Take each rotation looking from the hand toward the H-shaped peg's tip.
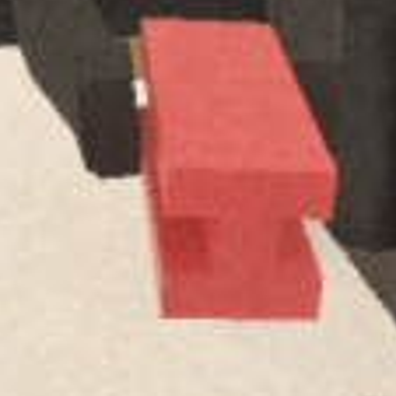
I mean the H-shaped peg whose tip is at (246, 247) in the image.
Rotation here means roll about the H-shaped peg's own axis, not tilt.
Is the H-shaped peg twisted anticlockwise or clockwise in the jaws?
anticlockwise
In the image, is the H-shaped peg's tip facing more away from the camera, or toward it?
toward
